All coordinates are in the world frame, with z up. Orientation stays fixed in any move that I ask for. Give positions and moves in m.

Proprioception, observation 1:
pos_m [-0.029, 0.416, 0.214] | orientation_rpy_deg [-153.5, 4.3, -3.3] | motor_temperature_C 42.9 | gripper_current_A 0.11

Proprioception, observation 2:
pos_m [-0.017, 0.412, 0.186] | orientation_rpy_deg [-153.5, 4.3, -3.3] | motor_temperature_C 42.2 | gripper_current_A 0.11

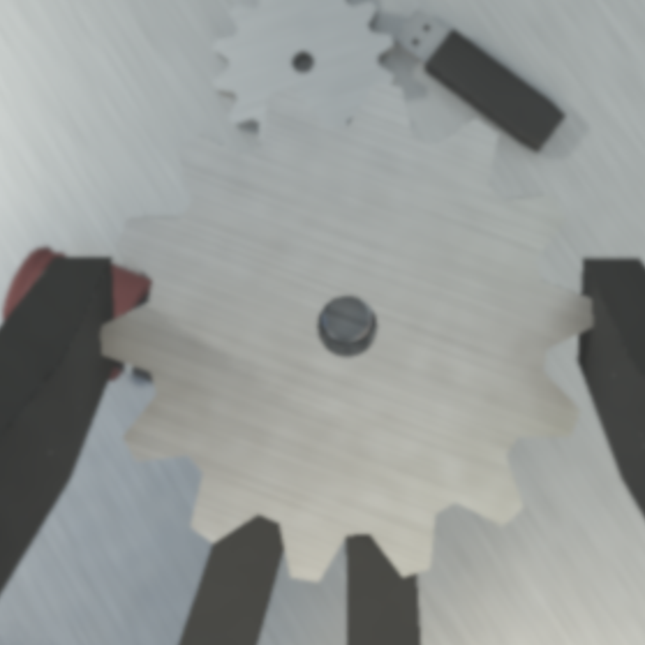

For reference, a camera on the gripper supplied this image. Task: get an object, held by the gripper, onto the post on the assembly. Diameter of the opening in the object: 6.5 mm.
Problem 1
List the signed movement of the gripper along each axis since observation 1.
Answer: [0.012, -0.004, -0.028]
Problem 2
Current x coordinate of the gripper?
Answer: -0.017 m
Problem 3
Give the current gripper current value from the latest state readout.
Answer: 0.11 A
